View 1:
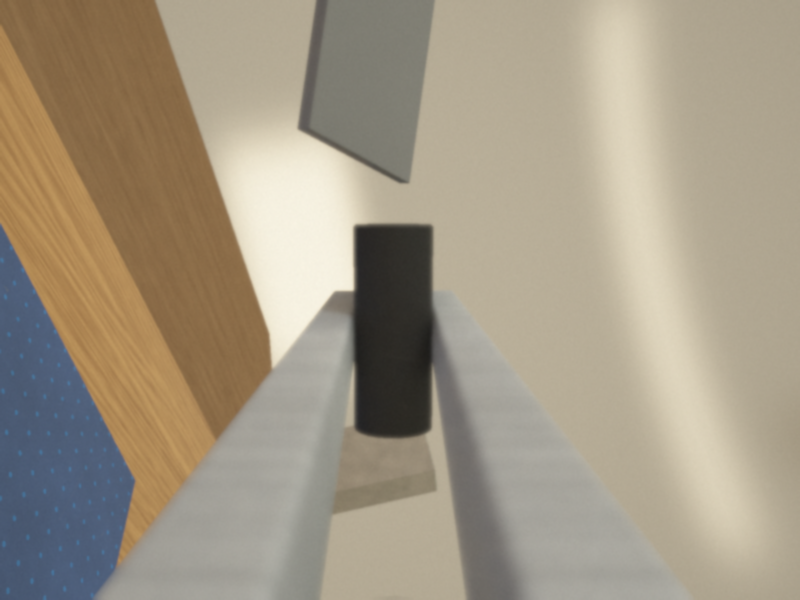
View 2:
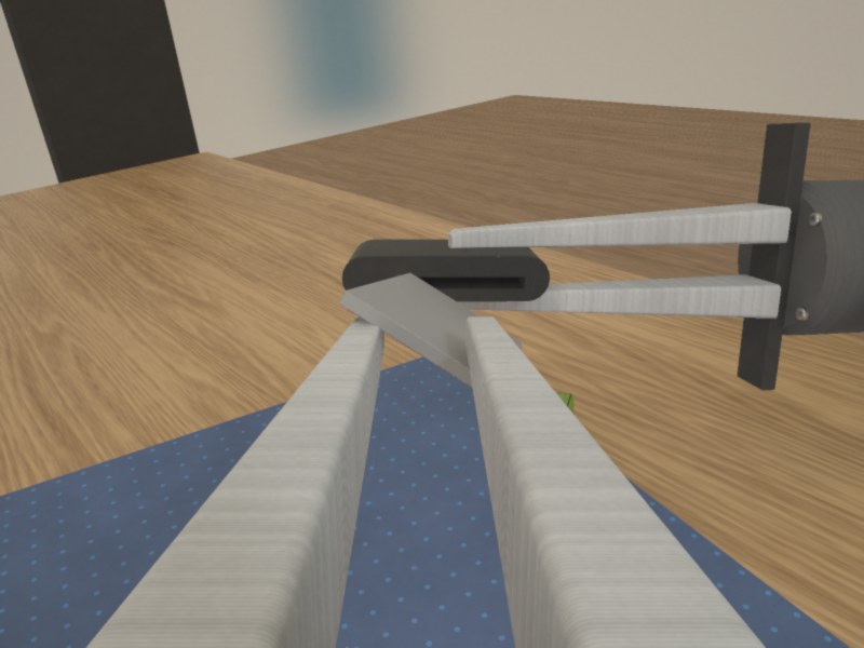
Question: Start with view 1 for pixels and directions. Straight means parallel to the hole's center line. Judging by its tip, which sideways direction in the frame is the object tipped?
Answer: Left

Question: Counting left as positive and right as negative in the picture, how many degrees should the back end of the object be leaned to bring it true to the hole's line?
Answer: 8.1°

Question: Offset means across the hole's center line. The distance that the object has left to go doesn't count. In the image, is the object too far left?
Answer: Yes

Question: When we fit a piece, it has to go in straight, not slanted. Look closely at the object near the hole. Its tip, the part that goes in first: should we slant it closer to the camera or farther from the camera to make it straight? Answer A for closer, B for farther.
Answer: B

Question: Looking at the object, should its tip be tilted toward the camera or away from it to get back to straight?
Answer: away

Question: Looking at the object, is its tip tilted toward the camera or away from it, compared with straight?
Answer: toward
